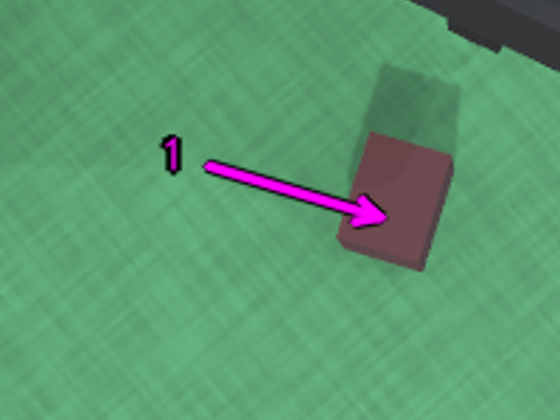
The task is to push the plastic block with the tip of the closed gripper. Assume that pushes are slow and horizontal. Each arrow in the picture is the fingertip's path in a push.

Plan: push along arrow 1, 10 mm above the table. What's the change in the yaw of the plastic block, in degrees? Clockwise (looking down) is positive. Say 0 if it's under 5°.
-29
